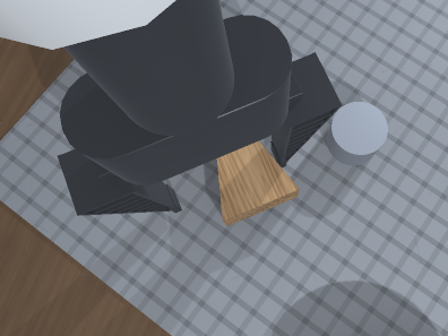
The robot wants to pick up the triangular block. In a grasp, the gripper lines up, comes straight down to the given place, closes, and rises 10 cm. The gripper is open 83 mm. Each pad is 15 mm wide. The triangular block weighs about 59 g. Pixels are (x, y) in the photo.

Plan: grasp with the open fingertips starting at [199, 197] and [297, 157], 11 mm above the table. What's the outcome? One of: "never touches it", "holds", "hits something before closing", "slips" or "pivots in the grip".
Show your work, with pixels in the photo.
Way in: clear.
The fingers overlap it by 20 mm from their tips.
Width at the pads: 48 mm
Once gripped, the pads press on it about 15° from head-on.
Weight: about 59 g
Center of mass: [245, 167], 7 mm horizontally from the middle of where it's gripped
The pads can hold that.
Answer: holds
